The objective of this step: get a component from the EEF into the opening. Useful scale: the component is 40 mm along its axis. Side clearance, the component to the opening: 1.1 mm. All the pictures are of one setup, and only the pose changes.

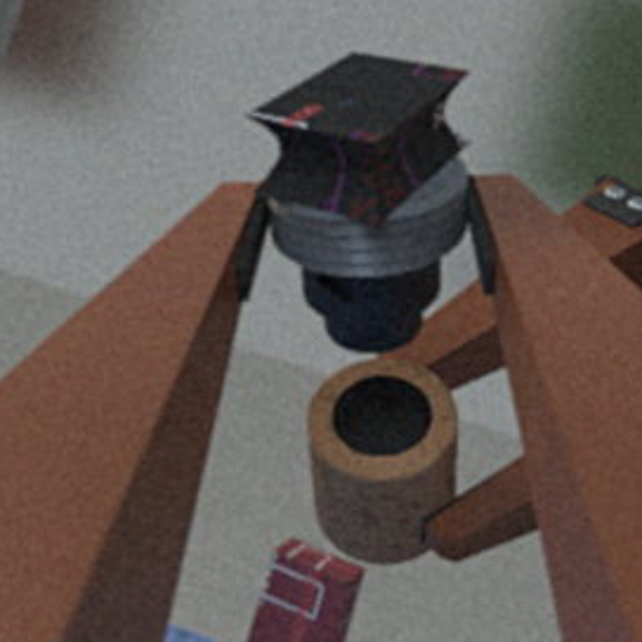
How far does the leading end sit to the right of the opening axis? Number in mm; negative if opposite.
-0.7

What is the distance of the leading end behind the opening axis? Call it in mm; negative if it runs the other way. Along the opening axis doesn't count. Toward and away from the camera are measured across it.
-4.7

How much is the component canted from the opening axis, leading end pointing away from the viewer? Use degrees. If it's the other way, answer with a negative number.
-10

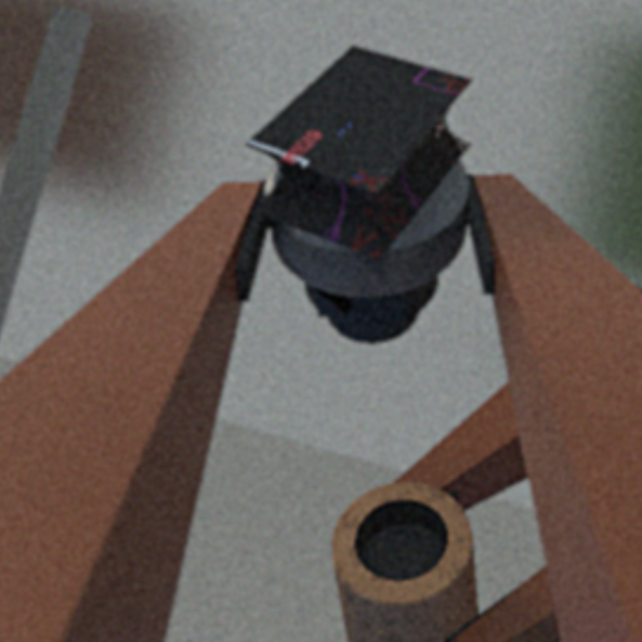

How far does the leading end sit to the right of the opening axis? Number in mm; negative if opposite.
0.3

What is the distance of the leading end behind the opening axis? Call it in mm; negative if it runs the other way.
0.0

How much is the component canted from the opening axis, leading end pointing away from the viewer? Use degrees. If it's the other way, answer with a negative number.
8

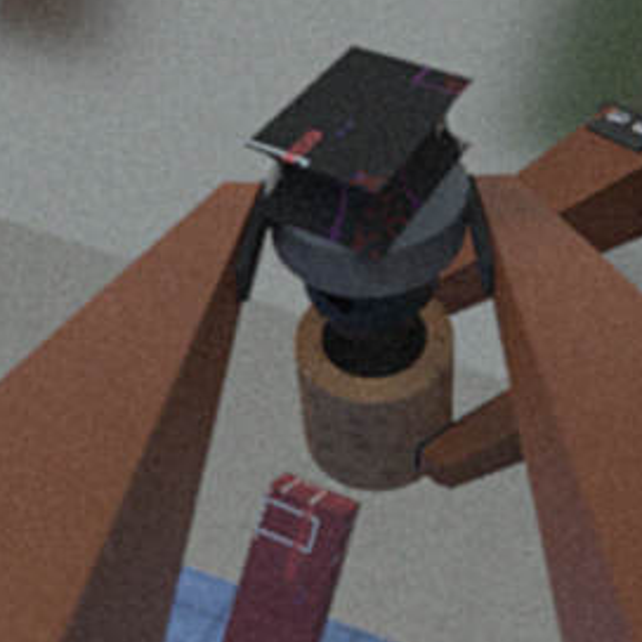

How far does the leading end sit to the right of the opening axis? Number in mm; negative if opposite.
0.0

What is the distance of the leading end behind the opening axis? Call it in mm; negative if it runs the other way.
0.0

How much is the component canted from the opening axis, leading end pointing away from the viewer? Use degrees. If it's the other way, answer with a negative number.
0

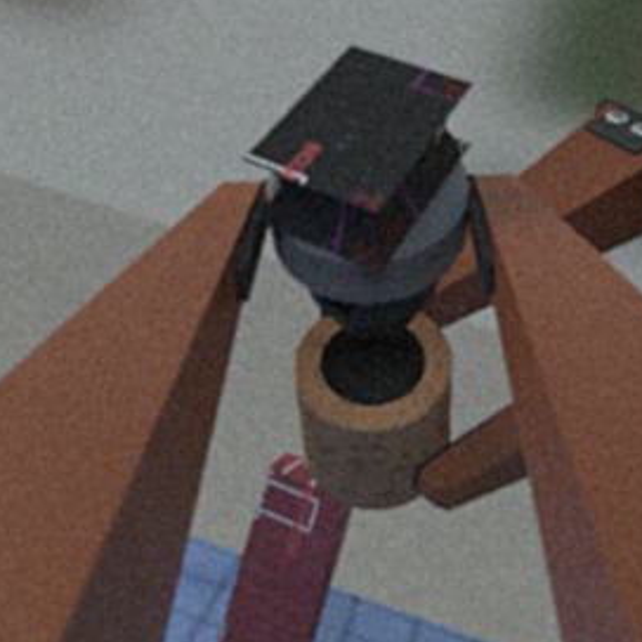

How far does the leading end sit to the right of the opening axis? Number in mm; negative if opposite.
0.8

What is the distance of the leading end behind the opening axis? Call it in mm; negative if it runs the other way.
3.6

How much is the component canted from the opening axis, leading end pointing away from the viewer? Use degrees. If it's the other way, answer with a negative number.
2

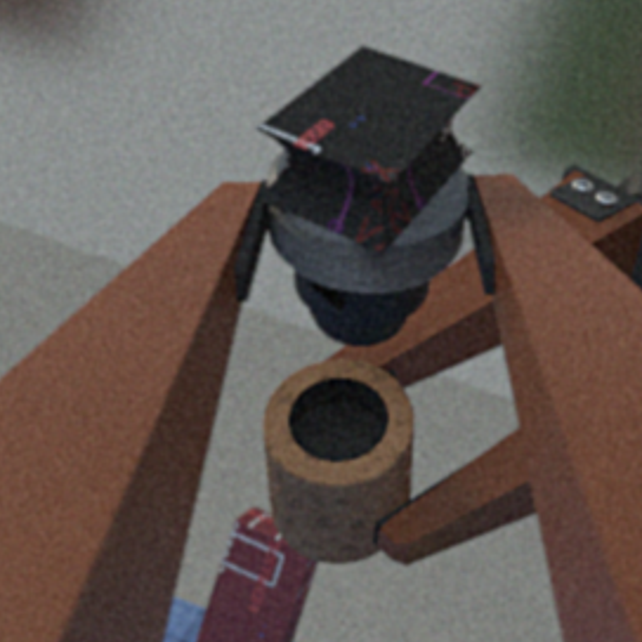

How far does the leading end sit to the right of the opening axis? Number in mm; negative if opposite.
3.8

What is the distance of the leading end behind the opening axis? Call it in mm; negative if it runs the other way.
0.0

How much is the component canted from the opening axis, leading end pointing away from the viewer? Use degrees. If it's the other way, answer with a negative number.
-3

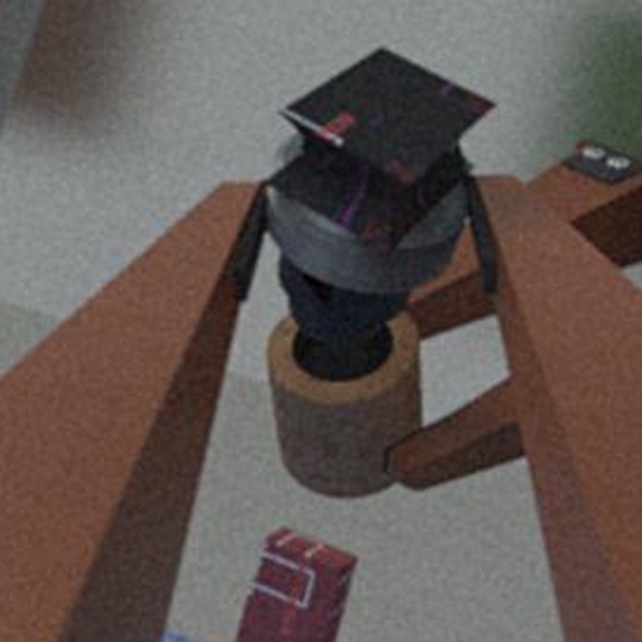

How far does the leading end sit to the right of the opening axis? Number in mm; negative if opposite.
-0.8

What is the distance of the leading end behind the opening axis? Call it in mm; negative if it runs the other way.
-6.6

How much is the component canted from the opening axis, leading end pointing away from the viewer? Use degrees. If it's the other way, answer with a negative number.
3

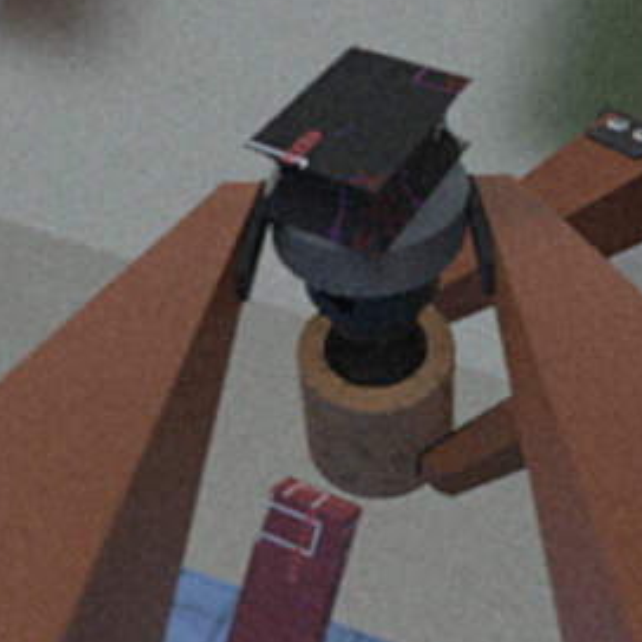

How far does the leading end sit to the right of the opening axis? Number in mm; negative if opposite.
0.0

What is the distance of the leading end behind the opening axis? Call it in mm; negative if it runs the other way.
-0.5

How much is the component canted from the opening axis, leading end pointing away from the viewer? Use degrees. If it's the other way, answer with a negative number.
0

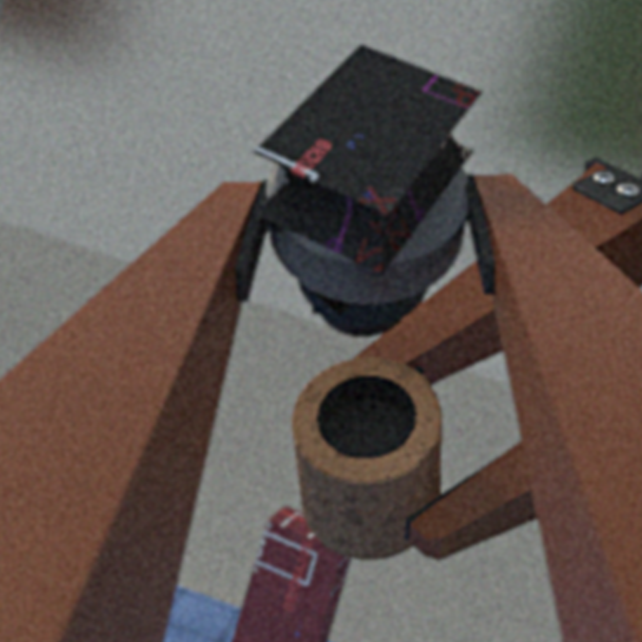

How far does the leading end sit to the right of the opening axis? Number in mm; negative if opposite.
0.3

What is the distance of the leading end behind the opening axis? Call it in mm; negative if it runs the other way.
2.6

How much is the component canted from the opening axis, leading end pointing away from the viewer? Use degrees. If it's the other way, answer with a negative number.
6
